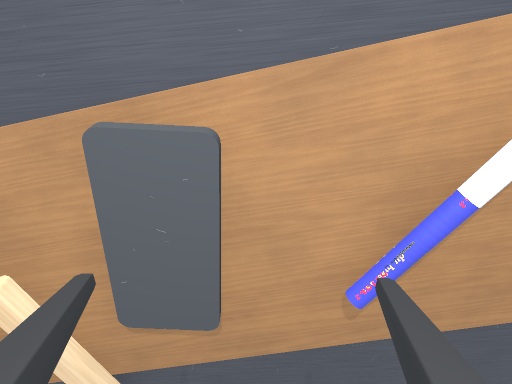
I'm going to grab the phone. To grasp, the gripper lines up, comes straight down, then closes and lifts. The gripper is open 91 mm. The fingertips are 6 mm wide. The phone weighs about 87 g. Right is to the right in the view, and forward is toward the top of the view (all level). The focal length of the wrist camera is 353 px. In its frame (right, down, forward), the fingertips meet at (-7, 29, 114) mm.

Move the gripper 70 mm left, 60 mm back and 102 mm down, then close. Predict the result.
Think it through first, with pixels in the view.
Open fingertips: (71, 238) and (209, 240)
Their height above the table: 3 mm
Way in: a finger hits the phone at (208, 248).
Answer: A finger hits the phone on the way in.

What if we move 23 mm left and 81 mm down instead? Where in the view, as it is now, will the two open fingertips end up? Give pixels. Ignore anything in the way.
(115, 170) and (288, 172)

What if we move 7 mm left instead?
(74, 278) and (355, 283)

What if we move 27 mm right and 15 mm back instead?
(182, 311) and (447, 315)

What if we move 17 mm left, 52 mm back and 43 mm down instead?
(118, 297) and (299, 299)

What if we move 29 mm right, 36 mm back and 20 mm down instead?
(200, 310) and (416, 313)

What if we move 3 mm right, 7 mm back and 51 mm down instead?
(149, 213) and (347, 216)

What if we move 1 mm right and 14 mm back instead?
(107, 308) and (373, 313)

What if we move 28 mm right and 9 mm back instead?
(184, 299) and (456, 303)
